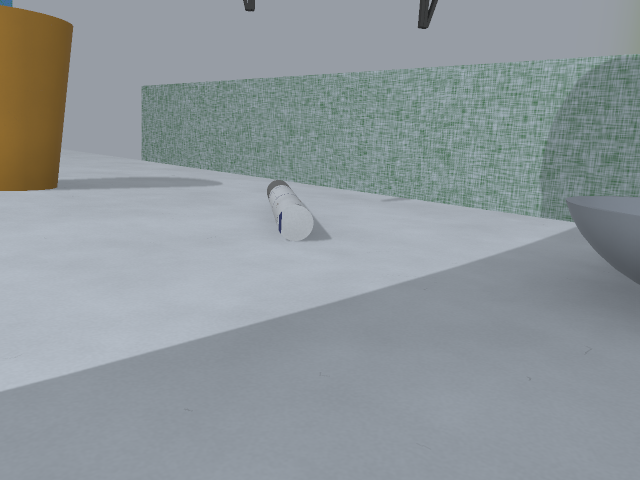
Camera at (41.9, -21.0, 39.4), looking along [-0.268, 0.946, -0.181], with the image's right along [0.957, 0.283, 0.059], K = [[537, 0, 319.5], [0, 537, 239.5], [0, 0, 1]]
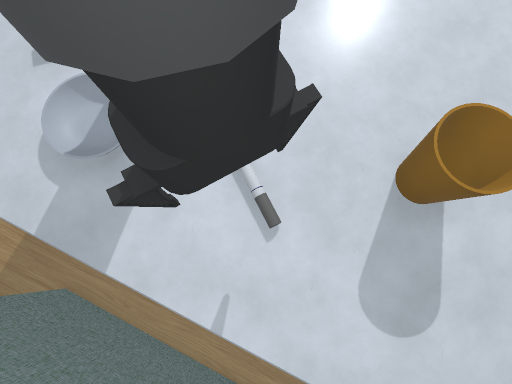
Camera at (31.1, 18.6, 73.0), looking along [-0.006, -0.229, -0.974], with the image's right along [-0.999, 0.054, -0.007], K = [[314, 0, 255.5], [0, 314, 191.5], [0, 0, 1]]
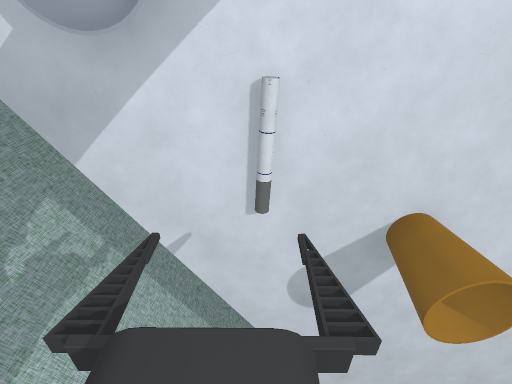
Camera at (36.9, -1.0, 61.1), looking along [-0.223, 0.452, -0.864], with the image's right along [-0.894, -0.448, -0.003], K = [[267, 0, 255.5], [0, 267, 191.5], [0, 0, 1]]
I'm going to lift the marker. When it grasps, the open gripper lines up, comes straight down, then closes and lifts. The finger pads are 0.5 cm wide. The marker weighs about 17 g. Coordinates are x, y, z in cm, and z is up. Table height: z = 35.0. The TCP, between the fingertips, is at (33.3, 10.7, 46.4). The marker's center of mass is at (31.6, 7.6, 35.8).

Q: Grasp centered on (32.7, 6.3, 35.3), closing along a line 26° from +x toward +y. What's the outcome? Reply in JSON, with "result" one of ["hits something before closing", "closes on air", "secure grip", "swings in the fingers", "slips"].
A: {"result": "secure grip"}
